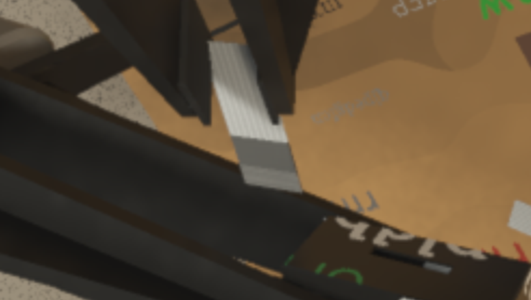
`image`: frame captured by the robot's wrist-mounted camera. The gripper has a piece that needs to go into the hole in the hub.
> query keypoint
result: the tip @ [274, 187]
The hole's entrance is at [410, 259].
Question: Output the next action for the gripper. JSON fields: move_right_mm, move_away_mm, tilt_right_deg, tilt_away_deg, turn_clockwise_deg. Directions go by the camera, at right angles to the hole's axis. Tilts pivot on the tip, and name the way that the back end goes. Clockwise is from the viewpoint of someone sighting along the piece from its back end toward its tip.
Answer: {"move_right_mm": 21.4, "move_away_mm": -18.4, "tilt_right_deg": 12, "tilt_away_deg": 6, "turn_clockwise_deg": -5}

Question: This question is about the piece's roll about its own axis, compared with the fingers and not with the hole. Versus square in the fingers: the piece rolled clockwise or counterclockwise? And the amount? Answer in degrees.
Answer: 29° clockwise
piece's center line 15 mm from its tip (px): [251, 112]
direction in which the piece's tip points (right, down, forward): [0.20, 0.85, 0.49]
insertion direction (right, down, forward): [0.00, 0.92, 0.39]
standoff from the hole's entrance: 3 mm
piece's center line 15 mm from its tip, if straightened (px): [270, 105]
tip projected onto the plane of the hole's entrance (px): [274, 200]
